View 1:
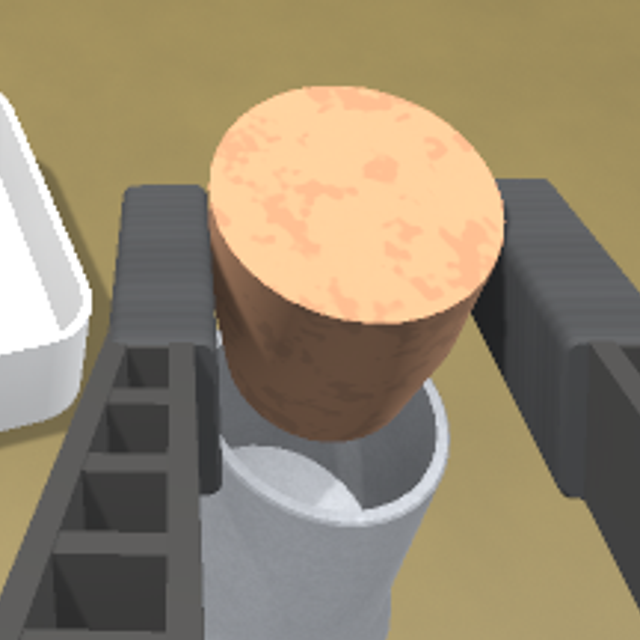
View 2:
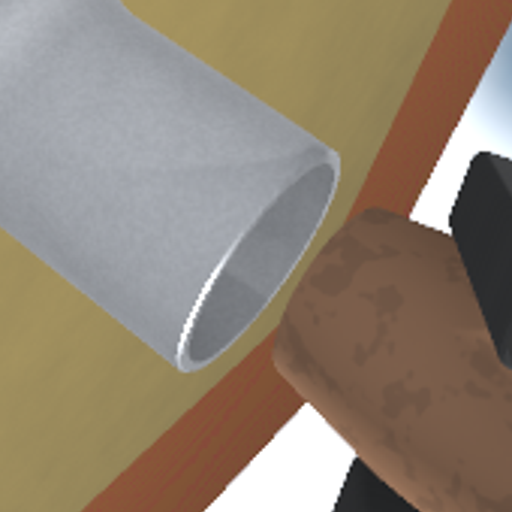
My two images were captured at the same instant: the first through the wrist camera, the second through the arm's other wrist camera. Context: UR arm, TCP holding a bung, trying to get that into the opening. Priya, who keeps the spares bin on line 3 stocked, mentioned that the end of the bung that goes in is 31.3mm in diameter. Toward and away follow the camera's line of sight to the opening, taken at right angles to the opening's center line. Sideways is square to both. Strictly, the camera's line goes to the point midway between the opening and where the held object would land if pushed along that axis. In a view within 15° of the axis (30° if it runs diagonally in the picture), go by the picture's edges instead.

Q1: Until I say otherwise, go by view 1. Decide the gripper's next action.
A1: Swing the bung's rear end 2° right and 9° to the far side, pivoting on its leading end. Move the bung 2.5 mm right. Then push it straight in.
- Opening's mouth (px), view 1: (321, 402)
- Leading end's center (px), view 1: (317, 352)
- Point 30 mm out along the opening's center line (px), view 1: (370, 257)
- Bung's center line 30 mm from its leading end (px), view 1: (347, 221)
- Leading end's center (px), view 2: (333, 291)
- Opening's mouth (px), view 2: (264, 263)
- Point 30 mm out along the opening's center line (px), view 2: (455, 404)
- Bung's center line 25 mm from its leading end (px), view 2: (501, 402)
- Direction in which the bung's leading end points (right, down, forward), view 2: [-0.74, -0.44, 0.51]
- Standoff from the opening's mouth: 9.6 mm
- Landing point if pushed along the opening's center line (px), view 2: (274, 248)
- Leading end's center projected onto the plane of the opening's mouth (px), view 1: (304, 395)
